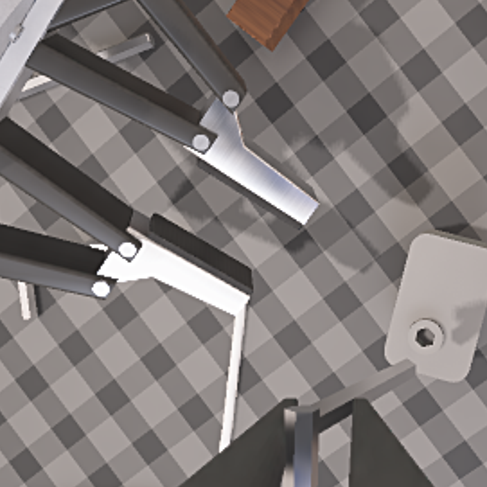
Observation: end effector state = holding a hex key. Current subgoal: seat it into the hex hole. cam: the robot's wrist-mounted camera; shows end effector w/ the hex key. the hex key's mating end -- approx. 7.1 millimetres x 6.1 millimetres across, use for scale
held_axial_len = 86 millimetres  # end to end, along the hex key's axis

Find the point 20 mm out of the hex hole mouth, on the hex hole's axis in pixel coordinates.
x=421, y=348
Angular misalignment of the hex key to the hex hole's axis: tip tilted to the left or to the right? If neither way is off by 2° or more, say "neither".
right
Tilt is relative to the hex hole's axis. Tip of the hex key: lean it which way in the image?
Left
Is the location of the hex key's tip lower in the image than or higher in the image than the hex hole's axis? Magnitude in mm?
lower, 2.1 mm
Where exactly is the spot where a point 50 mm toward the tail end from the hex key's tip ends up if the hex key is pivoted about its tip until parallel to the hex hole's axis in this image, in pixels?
x=390, y=418
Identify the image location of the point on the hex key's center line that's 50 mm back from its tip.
x=355, y=397
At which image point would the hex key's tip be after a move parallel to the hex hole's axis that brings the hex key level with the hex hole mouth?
x=416, y=342
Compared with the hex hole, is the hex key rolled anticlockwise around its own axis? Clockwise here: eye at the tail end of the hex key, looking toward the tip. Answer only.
yes
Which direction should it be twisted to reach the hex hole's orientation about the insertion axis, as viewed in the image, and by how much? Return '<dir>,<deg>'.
clockwise,14
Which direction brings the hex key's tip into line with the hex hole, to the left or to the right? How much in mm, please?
right, 3.4 mm
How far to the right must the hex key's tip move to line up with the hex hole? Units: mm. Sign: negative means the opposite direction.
3.4
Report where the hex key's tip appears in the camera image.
x=406, y=369
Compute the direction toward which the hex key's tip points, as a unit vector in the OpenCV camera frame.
[0.32, 0.01, 0.95]
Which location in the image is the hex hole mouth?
x=425, y=337
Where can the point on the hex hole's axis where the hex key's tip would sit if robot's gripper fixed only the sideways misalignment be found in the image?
x=417, y=363
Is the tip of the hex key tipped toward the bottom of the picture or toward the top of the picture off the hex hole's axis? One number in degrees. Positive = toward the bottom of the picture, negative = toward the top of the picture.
5
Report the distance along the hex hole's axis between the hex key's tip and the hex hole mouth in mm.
Hard to tell from nearly end-on: about 32 to 59 mm. A side view would settle it.
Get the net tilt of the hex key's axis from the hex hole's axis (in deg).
12°
